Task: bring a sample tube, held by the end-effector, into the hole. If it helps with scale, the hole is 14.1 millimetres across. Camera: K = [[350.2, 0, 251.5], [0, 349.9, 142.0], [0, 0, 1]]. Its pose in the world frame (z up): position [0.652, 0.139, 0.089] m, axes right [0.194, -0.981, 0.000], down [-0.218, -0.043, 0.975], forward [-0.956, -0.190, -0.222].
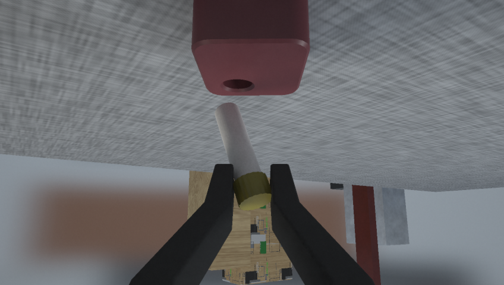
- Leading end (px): (226, 109)
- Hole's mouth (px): (237, 86)
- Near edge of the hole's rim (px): (237, 80)
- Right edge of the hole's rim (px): (252, 86)
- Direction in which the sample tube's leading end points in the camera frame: [-0.29, -0.81, 0.51]
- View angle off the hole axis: 68.0°
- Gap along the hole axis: 11.8 mm
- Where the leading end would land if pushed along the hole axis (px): (226, 87)

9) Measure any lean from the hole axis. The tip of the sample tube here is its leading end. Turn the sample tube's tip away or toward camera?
toward

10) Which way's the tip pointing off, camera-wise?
Away from the camera.

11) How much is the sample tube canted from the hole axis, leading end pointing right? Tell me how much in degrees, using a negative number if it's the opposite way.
-15.5

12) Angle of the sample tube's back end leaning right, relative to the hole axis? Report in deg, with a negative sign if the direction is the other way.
15.5

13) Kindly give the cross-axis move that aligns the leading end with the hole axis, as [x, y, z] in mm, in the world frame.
[2.2, -5.0, 0.0]

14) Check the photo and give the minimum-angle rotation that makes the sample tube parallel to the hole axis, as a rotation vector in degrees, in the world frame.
[-13, -22, 0]

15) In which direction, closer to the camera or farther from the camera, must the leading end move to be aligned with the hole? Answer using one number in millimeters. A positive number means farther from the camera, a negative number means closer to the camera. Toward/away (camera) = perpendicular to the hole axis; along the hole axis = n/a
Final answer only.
-1.5

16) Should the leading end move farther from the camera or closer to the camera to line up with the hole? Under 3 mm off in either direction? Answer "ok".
ok

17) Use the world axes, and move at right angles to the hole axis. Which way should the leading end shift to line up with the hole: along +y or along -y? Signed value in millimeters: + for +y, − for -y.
-5.0

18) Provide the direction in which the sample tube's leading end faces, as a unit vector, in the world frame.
[-0.37, 0.22, -0.90]
